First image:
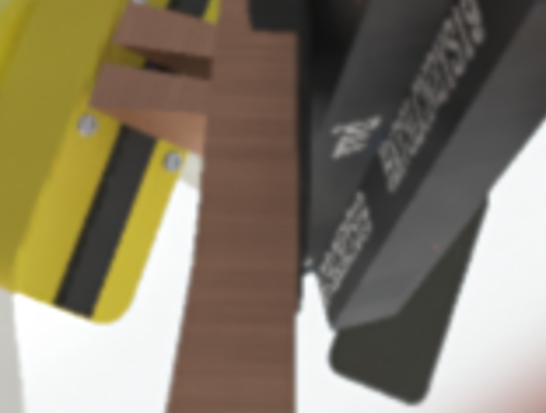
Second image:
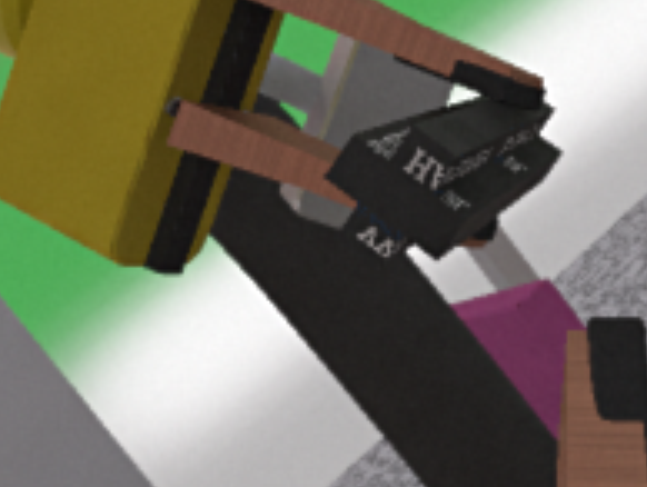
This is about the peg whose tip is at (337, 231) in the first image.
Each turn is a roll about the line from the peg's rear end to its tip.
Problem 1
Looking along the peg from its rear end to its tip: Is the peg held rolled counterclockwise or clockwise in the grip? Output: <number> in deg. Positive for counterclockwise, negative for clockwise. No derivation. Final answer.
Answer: 16
